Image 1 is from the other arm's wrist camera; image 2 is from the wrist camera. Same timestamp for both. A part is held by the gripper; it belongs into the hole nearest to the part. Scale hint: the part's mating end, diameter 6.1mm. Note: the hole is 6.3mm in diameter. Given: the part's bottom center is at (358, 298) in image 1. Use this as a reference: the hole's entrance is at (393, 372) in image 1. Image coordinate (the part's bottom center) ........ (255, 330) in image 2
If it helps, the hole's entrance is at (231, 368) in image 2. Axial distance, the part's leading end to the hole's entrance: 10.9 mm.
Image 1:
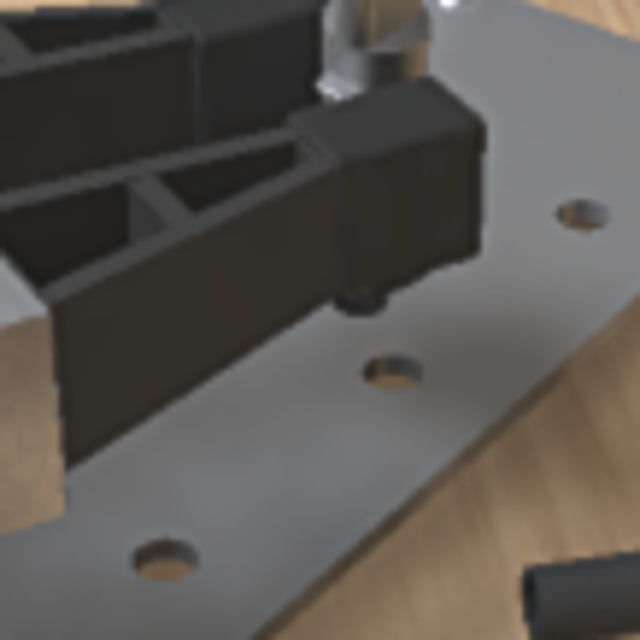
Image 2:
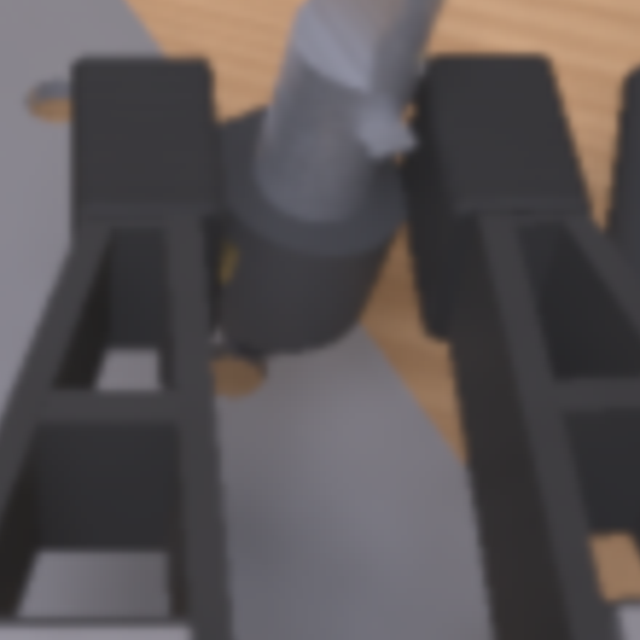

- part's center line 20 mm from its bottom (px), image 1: (370, 135)
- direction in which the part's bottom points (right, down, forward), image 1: [-0.08, 0.67, 0.74]
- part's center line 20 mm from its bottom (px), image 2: (315, 165)
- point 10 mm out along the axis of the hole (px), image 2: (240, 295)
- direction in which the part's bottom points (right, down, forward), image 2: [-0.14, 0.73, 0.67]
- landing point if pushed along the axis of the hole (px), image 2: (244, 410)
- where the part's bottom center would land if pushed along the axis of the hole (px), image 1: (358, 389)
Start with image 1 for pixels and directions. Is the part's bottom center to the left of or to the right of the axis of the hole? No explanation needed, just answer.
left
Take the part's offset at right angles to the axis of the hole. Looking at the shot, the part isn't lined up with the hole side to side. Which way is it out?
Left
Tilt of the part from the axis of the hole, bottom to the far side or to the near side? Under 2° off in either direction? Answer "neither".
far side
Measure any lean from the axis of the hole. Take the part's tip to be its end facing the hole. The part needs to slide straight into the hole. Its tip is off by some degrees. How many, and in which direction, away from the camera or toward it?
8 degrees, away from the camera.
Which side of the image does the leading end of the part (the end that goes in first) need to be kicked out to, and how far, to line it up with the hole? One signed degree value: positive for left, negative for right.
-3°
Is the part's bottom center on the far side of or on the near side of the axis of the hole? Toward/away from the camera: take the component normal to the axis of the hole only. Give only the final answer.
near side
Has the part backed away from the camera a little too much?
No
